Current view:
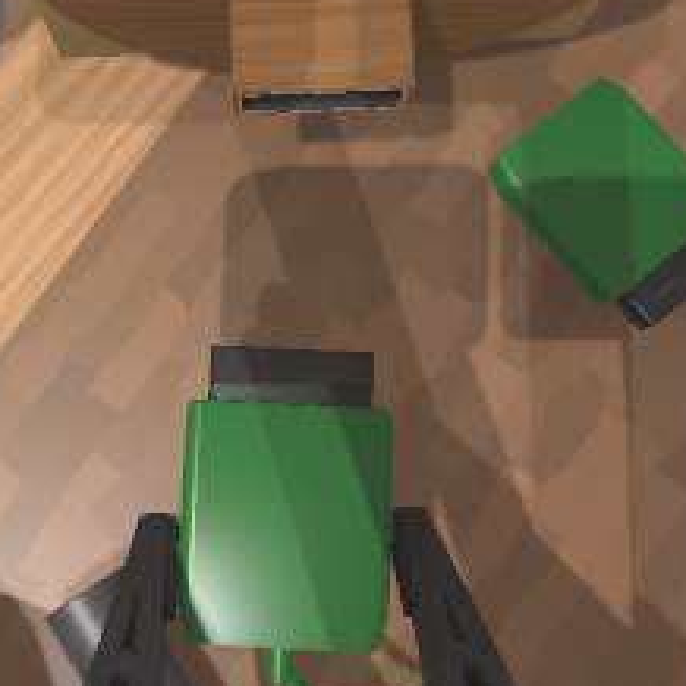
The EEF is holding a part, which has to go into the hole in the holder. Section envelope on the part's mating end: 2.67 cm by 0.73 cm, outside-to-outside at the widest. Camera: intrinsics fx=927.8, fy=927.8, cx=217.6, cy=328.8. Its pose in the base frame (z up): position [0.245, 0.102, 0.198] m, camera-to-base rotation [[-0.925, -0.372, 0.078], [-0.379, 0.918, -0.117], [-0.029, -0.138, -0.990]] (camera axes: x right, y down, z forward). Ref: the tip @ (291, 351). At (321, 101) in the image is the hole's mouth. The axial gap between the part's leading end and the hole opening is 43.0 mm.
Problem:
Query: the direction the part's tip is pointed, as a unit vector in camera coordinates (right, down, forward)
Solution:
[0.05, -0.99, 0.14]
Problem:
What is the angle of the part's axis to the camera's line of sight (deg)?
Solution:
83.0°
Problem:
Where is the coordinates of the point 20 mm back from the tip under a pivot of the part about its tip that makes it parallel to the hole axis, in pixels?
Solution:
(296, 473)
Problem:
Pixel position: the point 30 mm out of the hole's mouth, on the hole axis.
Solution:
(329, 272)
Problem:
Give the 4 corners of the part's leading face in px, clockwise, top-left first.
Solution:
(210, 344), (375, 352), (369, 357), (212, 349)
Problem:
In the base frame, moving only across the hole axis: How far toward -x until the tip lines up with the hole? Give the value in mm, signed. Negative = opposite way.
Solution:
6.2
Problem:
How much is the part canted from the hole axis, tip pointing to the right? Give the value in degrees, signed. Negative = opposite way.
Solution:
4.6
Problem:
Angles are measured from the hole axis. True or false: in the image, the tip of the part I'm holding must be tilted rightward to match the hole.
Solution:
False
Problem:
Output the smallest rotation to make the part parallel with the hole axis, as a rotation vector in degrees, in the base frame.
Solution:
[0, 0, 5]
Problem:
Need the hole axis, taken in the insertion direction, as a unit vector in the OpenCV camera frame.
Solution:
[-0.03, -0.99, 0.14]
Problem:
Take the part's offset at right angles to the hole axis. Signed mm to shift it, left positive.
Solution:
-6.7 mm
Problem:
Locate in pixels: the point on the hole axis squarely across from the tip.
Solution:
(332, 349)
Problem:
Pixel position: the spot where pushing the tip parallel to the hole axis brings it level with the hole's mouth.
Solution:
(282, 103)
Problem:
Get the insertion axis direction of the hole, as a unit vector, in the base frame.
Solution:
[0.40, -0.91, 0.00]
